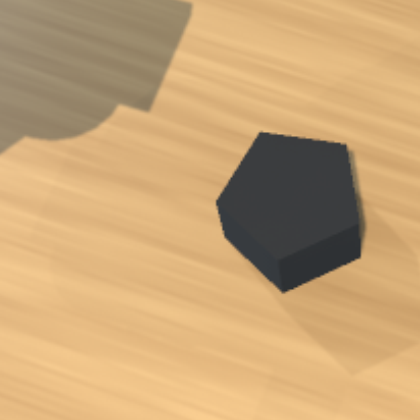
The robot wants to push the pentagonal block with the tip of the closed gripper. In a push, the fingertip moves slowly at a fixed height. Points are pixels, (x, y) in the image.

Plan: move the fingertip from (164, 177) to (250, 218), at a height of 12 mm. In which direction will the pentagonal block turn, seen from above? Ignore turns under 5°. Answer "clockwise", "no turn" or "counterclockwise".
counterclockwise

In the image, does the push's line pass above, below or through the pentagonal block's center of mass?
Below it

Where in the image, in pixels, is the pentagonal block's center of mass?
(294, 210)

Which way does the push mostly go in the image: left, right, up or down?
right
